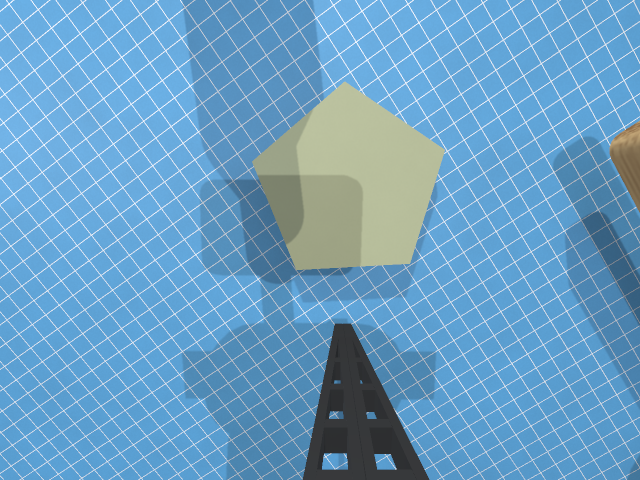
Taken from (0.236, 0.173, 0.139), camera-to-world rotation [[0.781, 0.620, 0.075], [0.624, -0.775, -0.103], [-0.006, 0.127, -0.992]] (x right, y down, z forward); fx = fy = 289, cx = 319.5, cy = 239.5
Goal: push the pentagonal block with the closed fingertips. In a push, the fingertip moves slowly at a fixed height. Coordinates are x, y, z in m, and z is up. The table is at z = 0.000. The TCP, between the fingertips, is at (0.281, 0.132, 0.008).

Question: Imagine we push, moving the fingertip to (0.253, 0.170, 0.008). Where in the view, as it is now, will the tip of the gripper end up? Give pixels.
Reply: (346, 231)

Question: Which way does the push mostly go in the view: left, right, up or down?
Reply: up

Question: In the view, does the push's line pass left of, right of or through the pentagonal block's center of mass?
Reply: Through it

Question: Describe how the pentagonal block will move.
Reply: It slides along with almost no turn.
